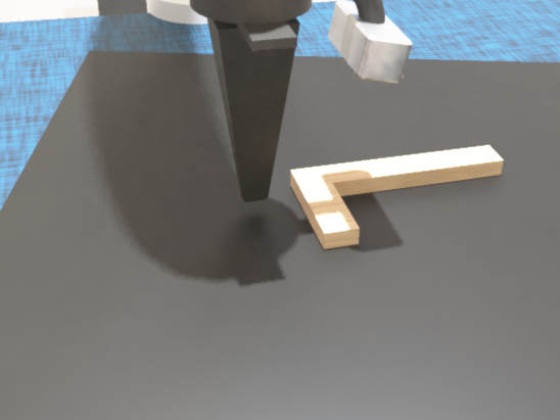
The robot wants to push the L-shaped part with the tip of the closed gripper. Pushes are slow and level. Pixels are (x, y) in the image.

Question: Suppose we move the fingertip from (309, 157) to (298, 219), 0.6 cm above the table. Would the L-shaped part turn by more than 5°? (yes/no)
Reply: yes
